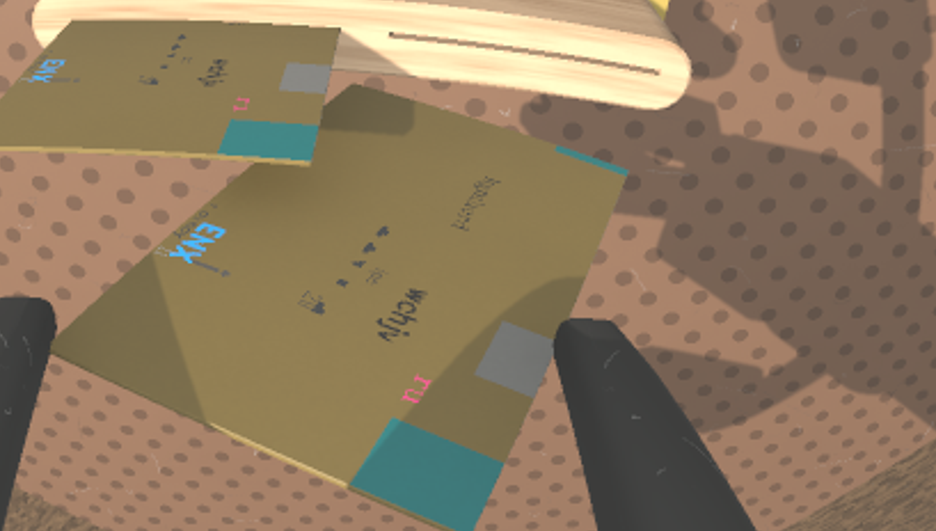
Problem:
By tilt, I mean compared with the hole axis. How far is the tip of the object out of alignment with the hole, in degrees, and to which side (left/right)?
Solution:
20 degrees, right

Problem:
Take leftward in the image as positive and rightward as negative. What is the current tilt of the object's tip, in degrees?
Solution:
-20°

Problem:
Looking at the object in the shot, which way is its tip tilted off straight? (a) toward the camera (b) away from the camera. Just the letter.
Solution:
b

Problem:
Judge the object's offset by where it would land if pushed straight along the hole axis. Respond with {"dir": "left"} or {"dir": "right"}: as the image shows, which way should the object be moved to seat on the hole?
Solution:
{"dir": "right"}

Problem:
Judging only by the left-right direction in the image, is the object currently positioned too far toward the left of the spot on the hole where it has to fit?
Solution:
Yes

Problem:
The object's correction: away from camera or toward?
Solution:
Toward the camera.
